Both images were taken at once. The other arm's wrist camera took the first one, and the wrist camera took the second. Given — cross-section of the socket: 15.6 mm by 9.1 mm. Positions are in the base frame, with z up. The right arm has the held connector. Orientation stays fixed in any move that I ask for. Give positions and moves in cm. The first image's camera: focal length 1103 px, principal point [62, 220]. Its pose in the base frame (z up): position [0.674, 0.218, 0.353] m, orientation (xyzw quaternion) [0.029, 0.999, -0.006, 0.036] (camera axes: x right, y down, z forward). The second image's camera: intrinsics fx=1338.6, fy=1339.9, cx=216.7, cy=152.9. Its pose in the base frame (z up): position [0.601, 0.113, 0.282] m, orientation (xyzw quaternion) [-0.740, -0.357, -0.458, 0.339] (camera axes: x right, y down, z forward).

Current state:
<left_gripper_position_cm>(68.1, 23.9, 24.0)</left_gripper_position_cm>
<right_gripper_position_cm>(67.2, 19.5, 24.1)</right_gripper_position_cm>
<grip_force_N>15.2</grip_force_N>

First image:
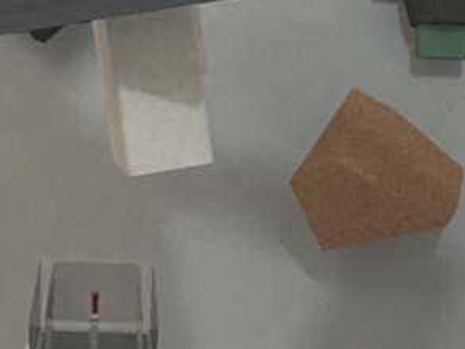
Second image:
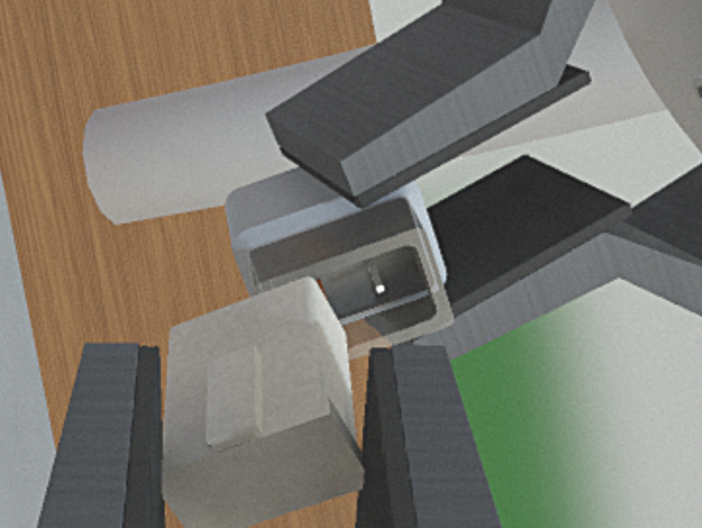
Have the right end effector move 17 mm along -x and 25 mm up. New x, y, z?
(65.5, 19.5, 26.6)
